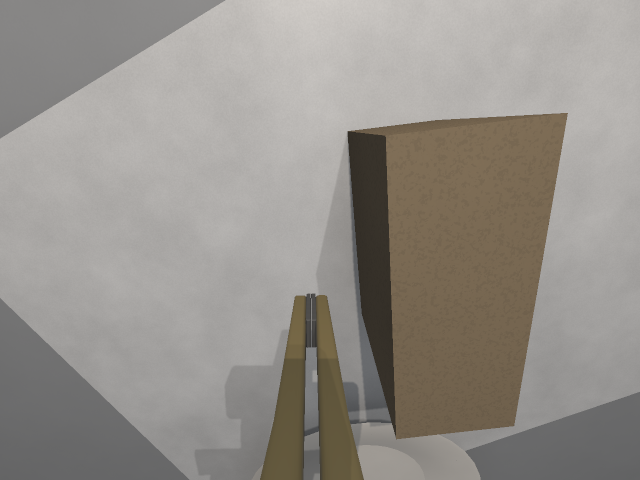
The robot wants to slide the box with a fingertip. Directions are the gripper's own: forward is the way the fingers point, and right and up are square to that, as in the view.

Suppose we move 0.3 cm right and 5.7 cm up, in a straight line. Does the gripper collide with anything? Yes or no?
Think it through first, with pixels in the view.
Path of the gripper's tip: (311, 306) to (318, 162)
Height above the table: 6.6 cm to 6.6 cm
Nothing is in the way.
Answer: No
